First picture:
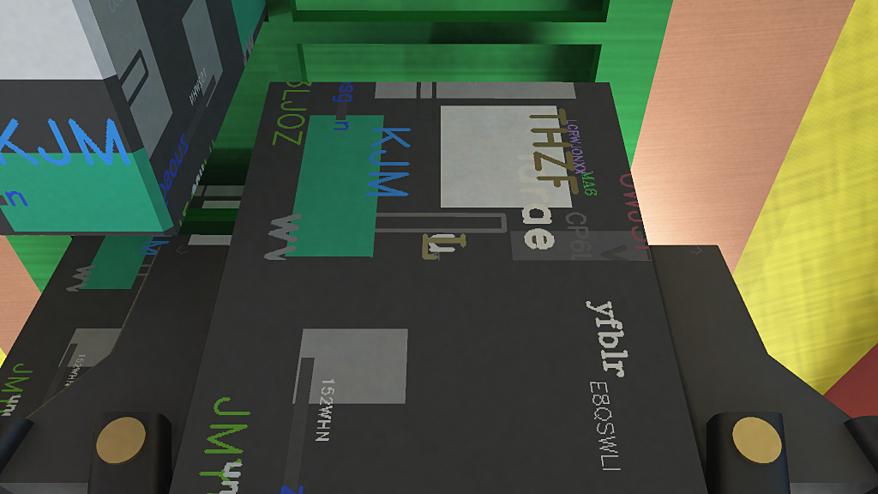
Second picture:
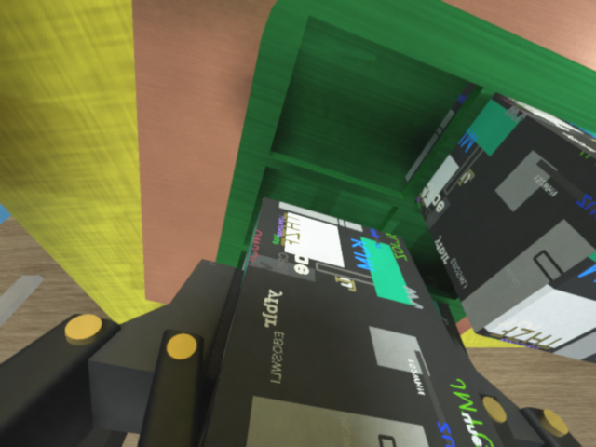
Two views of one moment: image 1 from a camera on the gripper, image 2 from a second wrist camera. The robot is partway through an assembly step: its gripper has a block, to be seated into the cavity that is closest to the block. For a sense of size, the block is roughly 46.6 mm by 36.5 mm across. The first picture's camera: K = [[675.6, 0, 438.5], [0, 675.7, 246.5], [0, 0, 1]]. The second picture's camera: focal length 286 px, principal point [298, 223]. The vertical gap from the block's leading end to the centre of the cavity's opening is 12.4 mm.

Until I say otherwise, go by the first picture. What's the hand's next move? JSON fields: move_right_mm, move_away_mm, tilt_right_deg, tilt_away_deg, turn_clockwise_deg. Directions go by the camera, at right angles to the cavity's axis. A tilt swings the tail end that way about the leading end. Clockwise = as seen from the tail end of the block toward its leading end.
{"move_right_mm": 1.4, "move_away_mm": 3.4, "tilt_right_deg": 0, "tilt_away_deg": -7, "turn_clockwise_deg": 0}
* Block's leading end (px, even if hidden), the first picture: [439, 171]
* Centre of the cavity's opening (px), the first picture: [448, 142]
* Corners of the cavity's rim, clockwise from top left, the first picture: [296, 43], [602, 44], [569, 221], [325, 221]
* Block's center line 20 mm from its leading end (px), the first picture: [439, 273]
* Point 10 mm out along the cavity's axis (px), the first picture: [448, 178]
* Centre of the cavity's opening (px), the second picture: [315, 227]
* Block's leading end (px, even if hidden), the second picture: [315, 258]
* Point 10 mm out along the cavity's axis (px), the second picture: [315, 246]
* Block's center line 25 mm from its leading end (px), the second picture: [318, 317]
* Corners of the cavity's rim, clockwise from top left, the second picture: [265, 165], [398, 207], [352, 273], [243, 244]
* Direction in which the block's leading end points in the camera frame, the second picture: [0.01, -0.55, 0.84]
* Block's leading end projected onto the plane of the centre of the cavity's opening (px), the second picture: [315, 234]
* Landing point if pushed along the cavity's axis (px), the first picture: [439, 126]
